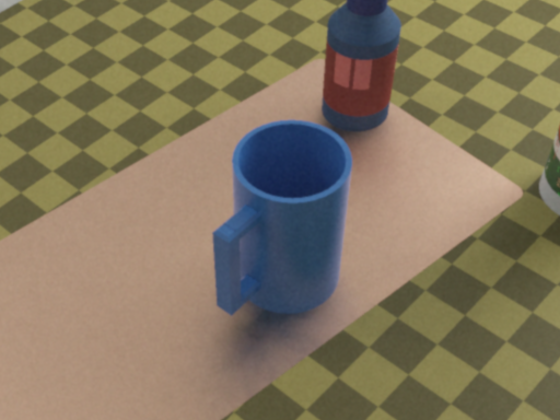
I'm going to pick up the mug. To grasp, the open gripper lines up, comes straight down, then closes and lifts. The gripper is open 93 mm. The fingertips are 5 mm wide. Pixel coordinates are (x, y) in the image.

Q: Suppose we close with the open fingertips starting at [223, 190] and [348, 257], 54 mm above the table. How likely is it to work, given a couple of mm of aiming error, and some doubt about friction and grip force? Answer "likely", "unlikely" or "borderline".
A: likely
